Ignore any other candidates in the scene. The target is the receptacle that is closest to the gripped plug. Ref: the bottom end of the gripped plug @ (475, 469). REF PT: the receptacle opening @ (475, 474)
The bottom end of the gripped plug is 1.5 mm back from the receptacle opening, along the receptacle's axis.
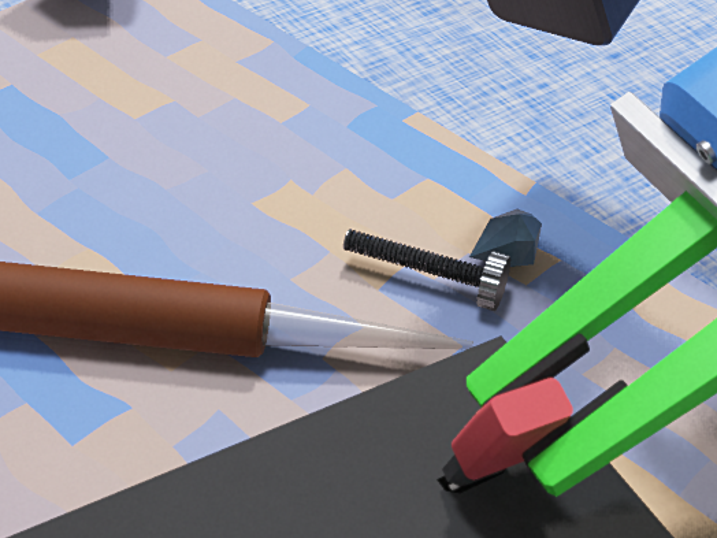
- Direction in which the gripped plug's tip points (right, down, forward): [-0.40, 0.61, 0.69]
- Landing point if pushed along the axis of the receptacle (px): (475, 474)
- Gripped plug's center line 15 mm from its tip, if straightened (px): (483, 417)

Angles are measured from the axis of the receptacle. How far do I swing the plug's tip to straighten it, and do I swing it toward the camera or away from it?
11°, toward the camera

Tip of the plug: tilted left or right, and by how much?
Left by 19°
